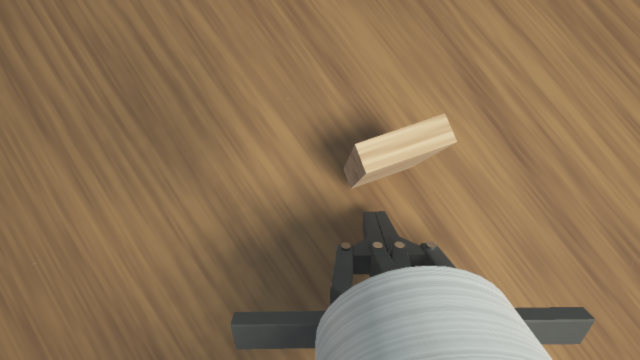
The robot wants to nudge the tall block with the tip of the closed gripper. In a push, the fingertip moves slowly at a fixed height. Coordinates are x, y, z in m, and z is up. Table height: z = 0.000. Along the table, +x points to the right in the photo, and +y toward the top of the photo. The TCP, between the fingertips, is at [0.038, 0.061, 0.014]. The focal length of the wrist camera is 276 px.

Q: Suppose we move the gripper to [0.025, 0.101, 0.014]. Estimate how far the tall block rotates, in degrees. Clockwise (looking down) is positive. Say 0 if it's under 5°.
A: 50
